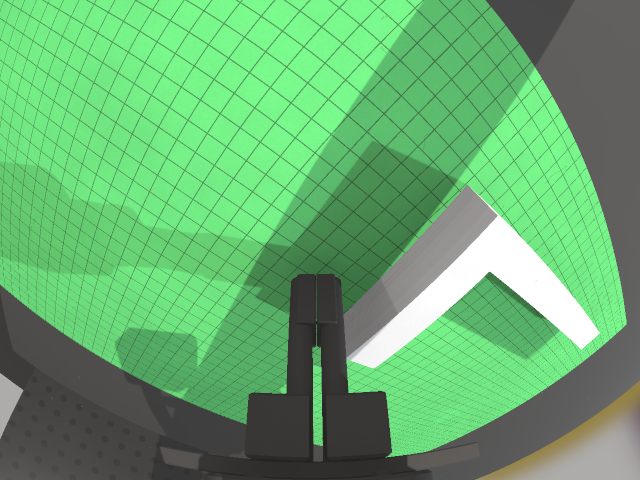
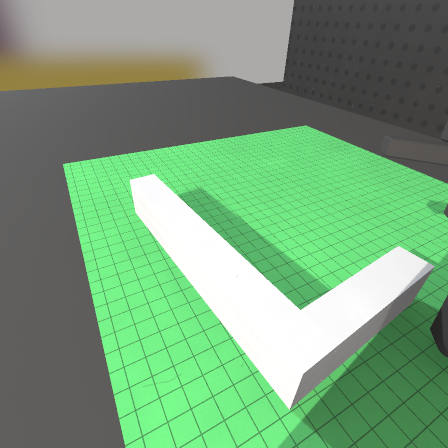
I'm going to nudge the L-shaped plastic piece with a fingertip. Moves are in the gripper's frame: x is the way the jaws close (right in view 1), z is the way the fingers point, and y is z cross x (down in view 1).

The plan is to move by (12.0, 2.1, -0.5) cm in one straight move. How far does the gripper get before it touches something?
About 1.2 cm
